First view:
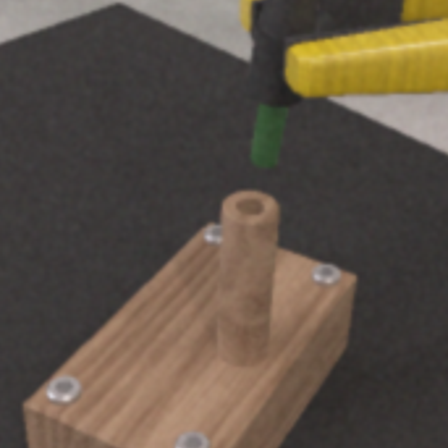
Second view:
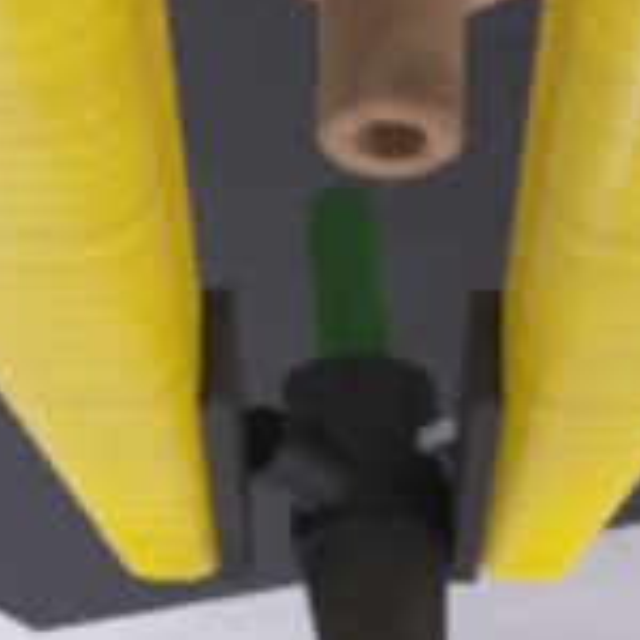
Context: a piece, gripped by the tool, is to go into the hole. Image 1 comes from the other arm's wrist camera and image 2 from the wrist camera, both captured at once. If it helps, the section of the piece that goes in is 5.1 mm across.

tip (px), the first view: (264, 159)
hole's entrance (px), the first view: (251, 206)
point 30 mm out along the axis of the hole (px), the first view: (259, 57)
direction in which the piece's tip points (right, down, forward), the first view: [-0.19, 0.74, 0.65]
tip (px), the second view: (340, 205)
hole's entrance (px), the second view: (390, 142)
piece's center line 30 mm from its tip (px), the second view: (377, 593)
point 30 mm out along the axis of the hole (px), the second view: (389, 522)
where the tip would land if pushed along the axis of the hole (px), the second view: (341, 116)
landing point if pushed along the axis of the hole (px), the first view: (261, 192)
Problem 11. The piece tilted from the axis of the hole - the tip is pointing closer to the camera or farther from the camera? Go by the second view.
farther
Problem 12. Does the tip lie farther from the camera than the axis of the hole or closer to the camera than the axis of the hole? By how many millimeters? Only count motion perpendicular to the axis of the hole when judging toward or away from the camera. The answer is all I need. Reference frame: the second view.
closer, 3.5 mm
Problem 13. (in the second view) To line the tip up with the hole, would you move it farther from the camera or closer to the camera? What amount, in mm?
farther, 3.5 mm
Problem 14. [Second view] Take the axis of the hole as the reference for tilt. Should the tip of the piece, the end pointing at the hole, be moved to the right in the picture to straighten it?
Yes
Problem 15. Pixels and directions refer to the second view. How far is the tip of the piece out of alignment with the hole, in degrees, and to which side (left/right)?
5.3 degrees, left
